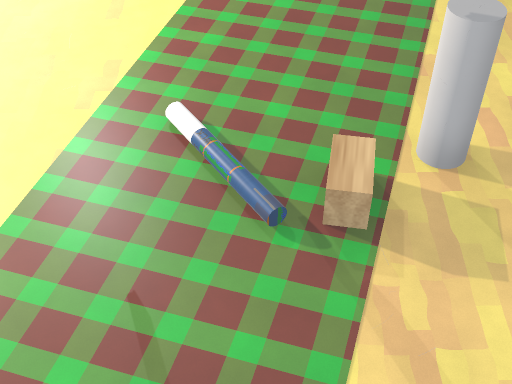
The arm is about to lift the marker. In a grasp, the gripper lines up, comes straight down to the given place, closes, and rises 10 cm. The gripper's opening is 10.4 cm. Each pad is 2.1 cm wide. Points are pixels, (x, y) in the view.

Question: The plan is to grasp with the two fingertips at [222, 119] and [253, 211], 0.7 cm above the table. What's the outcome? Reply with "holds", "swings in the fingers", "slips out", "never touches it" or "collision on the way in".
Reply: collision on the way in
